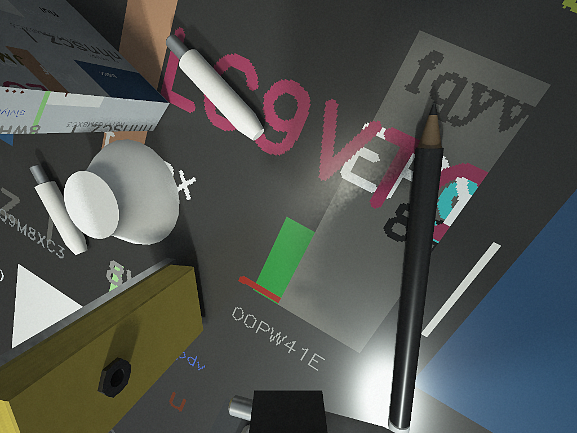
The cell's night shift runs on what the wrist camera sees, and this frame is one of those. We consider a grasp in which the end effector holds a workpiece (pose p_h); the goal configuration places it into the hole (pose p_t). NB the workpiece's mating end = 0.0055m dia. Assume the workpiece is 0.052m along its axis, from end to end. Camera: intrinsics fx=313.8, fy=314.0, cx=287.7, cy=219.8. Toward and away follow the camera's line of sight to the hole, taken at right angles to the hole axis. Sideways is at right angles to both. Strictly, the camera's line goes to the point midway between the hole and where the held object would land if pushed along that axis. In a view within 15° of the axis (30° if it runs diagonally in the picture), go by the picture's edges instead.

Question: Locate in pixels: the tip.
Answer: (231, 404)
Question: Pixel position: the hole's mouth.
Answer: (117, 377)
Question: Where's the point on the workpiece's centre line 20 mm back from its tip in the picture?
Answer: (293, 422)
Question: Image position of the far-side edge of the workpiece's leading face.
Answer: (233, 404)
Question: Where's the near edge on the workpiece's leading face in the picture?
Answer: (229, 403)
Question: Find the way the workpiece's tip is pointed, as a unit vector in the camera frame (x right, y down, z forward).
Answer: [-0.95, -0.09, 0.29]
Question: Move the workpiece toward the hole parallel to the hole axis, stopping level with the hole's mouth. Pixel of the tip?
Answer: (120, 377)
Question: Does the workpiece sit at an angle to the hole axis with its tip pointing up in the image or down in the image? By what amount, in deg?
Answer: 2 degrees up
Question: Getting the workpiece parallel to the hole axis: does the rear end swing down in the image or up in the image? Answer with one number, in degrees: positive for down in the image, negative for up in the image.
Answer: -2
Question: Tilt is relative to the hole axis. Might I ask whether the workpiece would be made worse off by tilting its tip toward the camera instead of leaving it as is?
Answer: Yes
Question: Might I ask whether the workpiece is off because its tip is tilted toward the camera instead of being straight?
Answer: Yes
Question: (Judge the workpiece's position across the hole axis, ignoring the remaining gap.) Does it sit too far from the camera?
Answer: Yes.
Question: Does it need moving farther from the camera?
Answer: No.
